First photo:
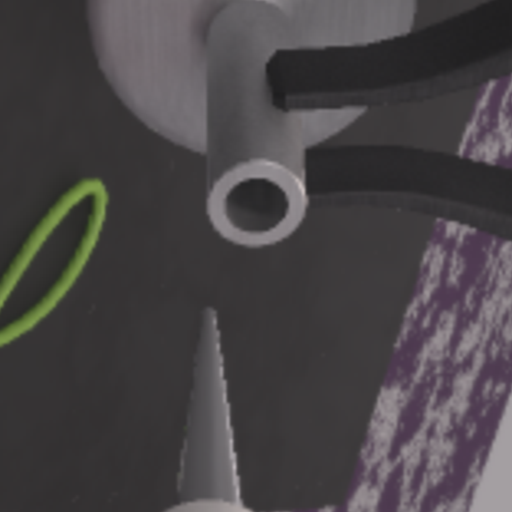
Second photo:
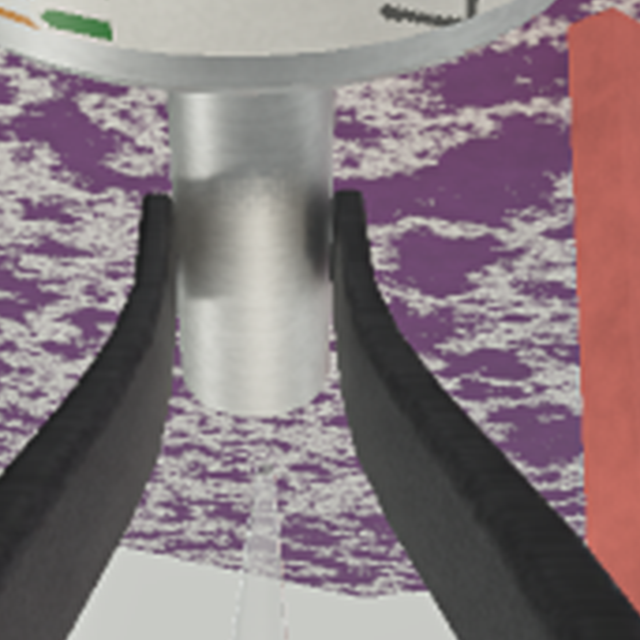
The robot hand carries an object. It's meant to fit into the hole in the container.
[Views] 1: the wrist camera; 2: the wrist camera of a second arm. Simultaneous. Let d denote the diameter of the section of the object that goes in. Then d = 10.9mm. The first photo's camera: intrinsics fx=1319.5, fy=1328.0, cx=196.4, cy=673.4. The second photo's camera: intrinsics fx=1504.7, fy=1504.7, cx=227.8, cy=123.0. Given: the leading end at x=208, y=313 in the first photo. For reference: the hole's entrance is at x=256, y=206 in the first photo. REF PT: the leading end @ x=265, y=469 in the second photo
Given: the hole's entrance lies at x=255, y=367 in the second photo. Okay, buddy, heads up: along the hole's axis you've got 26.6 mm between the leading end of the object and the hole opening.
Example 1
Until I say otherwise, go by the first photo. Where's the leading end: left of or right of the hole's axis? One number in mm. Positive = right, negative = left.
-9
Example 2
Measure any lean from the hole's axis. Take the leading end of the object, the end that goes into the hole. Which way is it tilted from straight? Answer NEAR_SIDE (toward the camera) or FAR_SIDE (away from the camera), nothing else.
FAR_SIDE
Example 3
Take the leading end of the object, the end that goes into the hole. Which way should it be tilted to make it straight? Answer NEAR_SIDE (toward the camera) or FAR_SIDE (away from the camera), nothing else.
NEAR_SIDE
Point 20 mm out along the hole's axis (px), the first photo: x=258, y=281
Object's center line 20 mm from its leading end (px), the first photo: x=208, y=395
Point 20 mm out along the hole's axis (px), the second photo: x=257, y=482
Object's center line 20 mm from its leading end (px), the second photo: x=262, y=568
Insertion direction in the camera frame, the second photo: [-0.02, -0.83, -0.55]
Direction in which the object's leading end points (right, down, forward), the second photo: [0.01, -0.83, -0.56]
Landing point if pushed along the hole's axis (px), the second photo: x=263, y=320
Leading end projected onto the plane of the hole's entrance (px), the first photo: x=208, y=211
